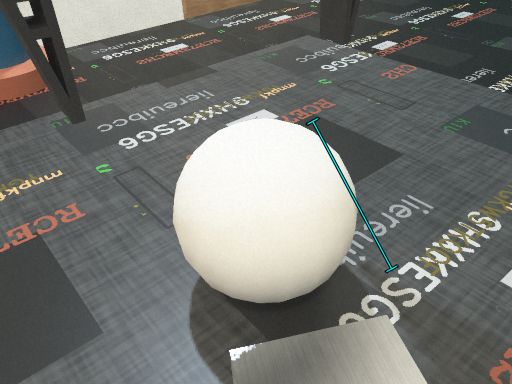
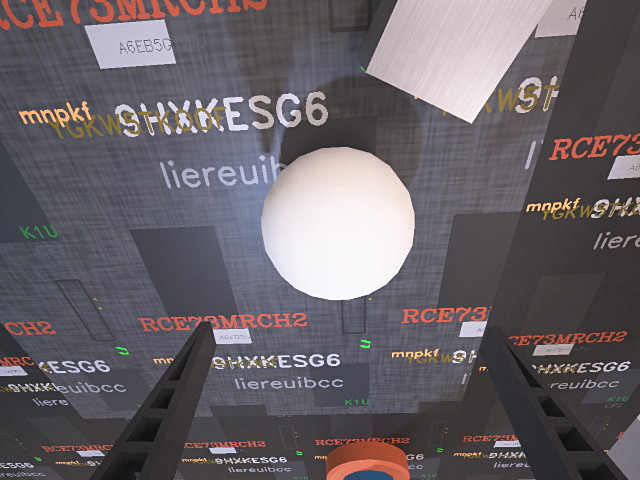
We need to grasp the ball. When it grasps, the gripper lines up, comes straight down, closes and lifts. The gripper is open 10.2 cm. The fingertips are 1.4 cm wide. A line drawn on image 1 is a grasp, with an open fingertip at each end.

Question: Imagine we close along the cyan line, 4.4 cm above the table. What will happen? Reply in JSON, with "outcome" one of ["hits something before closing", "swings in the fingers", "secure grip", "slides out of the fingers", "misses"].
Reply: {"outcome": "slides out of the fingers"}

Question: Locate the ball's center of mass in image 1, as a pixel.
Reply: (264, 210)
